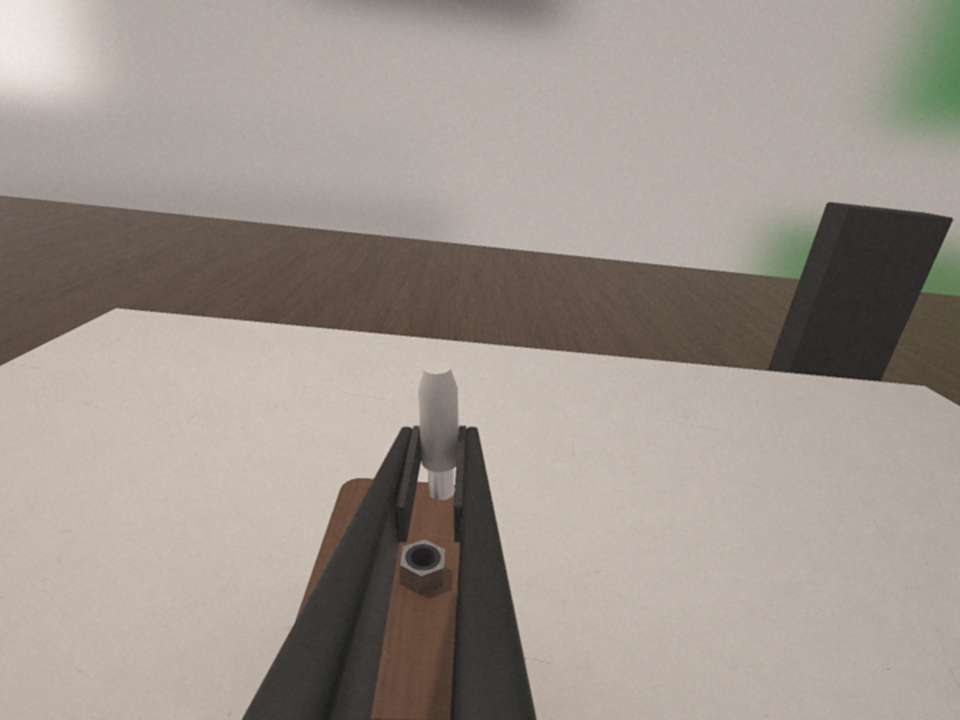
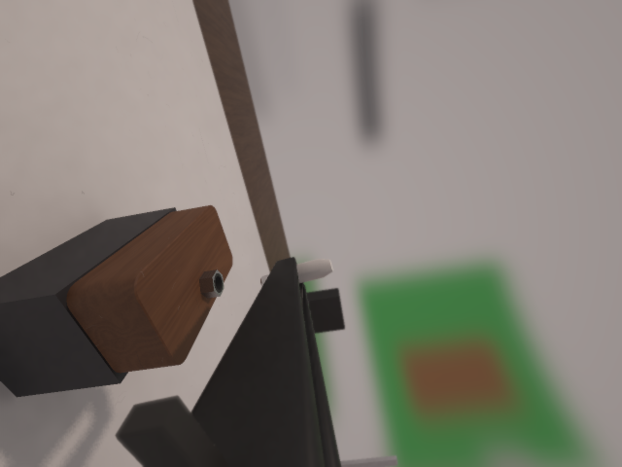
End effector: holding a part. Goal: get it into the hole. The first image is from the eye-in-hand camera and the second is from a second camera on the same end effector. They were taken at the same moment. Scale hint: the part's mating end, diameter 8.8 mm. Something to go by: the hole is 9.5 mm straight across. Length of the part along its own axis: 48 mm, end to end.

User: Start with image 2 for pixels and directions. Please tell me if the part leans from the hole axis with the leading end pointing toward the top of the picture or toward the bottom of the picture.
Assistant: Down

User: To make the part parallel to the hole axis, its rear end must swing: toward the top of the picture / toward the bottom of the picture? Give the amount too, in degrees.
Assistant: 5° down

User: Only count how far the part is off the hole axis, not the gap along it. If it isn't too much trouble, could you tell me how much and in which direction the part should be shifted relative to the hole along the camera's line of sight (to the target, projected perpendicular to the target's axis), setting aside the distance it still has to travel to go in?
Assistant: 2 mm toward the camera

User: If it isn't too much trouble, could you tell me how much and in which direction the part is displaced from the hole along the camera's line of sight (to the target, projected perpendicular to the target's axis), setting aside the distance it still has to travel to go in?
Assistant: 2 mm away from the camera

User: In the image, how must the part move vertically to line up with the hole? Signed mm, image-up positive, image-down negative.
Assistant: +4 mm

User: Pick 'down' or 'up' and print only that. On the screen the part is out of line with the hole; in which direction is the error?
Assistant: down

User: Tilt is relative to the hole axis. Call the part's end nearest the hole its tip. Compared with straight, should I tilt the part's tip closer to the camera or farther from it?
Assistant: Closer to the camera.
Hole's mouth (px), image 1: (423, 557)
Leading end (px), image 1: (441, 495)
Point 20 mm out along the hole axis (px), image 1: (426, 513)
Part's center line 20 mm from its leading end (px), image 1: (439, 445)
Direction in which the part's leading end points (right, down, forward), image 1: [0.00, 0.92, 0.40]
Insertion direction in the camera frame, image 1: [-0.10, 0.91, 0.40]
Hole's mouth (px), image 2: (218, 282)
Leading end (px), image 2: (262, 282)
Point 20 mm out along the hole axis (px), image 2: (247, 278)
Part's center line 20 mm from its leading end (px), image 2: (290, 275)
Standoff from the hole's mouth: 29 mm
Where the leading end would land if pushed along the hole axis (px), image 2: (220, 289)
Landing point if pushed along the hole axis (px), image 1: (435, 559)

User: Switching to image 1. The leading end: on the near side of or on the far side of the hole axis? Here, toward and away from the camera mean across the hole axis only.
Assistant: Near side

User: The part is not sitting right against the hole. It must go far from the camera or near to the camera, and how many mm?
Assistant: Far from the camera, by 1 mm.
